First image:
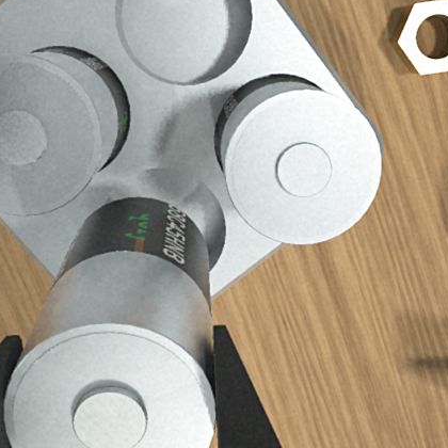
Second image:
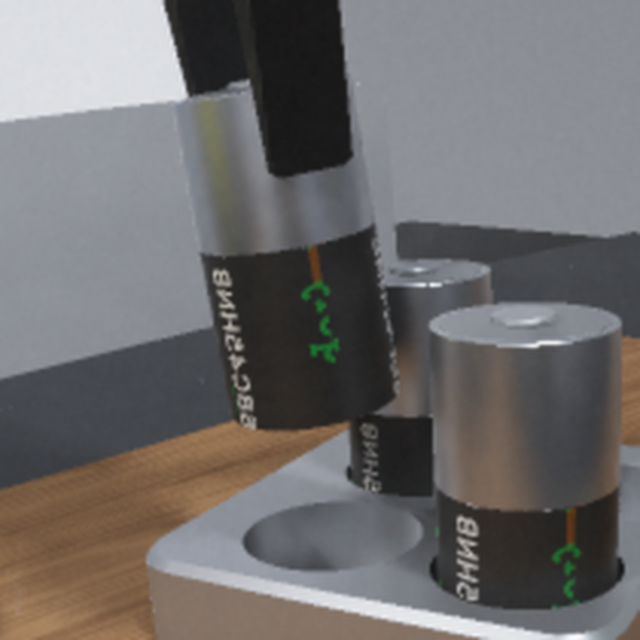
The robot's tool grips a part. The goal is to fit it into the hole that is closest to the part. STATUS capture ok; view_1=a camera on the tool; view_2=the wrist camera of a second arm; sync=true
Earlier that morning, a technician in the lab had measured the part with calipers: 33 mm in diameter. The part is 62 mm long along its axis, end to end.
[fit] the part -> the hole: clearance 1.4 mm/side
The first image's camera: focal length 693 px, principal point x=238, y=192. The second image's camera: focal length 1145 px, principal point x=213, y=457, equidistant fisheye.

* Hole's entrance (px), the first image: x=161, y=231
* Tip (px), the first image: x=139, y=261
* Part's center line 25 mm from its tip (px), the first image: x=130, y=310
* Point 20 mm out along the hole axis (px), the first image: x=157, y=252
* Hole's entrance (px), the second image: x=332, y=533
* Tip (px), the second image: x=315, y=401
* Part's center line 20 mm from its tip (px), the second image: x=298, y=301
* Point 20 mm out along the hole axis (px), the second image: x=326, y=437
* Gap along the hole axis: 26.4 mm
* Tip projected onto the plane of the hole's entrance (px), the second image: x=324, y=527
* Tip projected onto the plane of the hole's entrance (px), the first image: x=147, y=232
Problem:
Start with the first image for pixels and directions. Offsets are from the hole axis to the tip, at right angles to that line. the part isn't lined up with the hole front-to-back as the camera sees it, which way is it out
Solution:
back, away from the camera
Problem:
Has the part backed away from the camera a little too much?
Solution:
Yes
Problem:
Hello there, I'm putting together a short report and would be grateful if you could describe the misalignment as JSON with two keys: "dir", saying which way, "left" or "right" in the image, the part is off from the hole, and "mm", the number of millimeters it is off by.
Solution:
{"dir": "left", "mm": 3.6}
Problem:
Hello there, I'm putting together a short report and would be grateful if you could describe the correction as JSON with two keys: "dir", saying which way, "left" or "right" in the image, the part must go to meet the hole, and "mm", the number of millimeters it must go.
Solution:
{"dir": "right", "mm": 3.6}
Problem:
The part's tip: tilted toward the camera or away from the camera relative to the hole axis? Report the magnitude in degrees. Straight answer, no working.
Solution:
5° toward
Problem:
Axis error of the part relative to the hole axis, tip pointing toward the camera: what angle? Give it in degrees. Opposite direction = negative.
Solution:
5
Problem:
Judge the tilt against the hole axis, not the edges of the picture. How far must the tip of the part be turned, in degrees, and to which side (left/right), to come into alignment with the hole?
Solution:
2 degrees, right
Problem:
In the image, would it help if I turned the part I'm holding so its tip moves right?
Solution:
Yes
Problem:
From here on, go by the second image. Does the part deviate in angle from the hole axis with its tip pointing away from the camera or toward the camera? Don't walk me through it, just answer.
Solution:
Away
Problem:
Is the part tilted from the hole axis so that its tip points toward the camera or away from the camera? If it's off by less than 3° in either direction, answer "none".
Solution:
none
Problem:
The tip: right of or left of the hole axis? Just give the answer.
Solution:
Left
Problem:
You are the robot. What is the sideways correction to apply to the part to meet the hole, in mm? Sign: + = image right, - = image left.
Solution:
+1.5 mm
